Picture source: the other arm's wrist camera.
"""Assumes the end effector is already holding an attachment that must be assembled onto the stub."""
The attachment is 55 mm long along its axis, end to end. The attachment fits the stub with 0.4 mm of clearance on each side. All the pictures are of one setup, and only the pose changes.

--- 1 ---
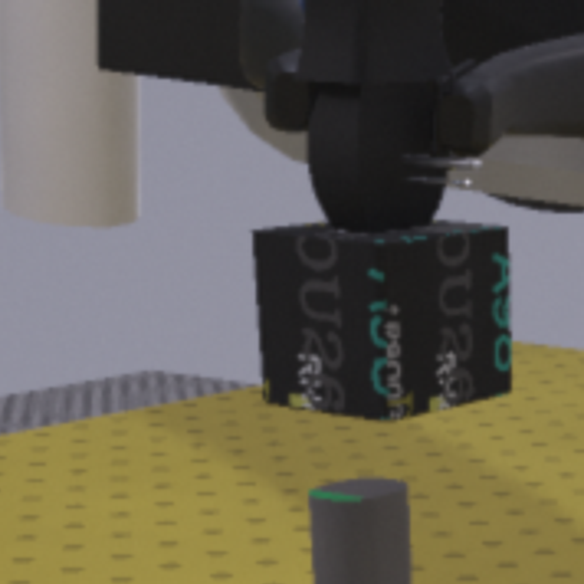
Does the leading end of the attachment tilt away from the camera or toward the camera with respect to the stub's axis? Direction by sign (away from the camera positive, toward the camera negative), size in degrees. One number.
0
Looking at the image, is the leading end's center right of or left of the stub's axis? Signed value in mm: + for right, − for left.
3.3
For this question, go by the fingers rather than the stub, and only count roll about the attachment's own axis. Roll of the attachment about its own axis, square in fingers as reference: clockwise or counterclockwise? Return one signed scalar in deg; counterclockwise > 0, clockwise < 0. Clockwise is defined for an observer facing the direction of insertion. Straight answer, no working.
-29
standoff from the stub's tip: 7.8 mm

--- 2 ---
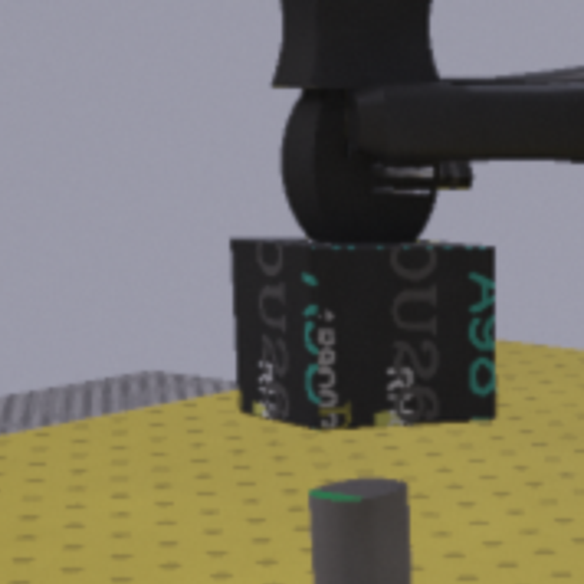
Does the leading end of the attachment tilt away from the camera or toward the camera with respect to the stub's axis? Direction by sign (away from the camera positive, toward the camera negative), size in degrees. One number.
-4
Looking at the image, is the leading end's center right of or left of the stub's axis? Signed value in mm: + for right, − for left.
1.1
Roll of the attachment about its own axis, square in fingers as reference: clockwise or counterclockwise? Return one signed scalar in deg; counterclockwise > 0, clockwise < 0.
11
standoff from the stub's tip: 7.0 mm

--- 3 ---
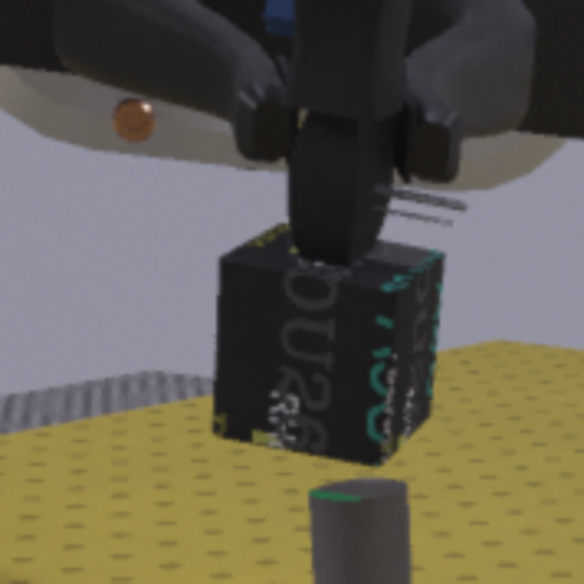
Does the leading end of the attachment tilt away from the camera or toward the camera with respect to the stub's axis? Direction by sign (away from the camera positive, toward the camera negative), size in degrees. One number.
6
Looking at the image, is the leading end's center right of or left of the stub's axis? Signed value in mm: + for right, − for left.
-2.8
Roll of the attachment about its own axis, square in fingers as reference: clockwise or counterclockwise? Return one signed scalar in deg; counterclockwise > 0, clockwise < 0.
-21
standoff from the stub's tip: 6.5 mm
